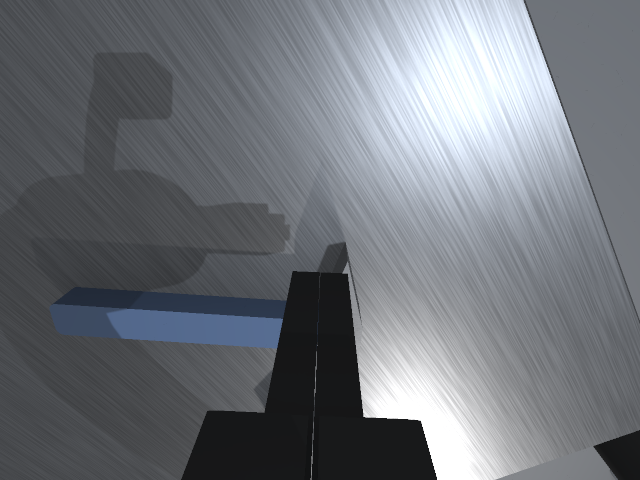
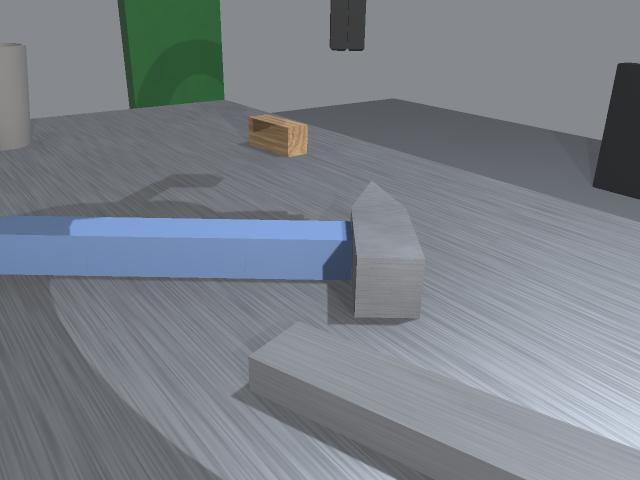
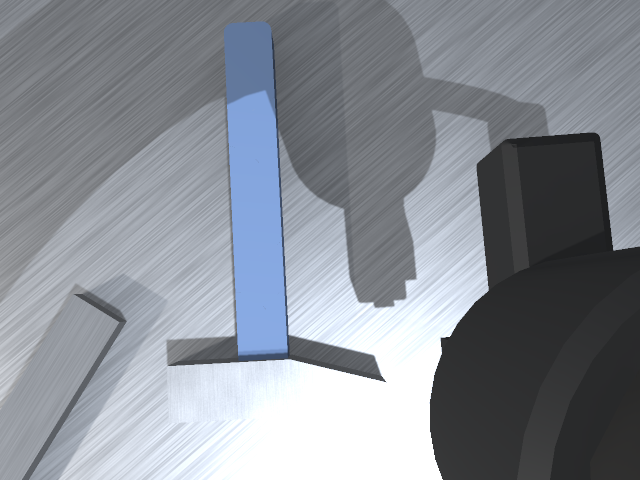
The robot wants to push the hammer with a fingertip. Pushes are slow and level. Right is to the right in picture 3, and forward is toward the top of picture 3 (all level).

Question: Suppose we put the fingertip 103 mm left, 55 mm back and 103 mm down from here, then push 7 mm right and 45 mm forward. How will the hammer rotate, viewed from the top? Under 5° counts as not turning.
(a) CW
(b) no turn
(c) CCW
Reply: b
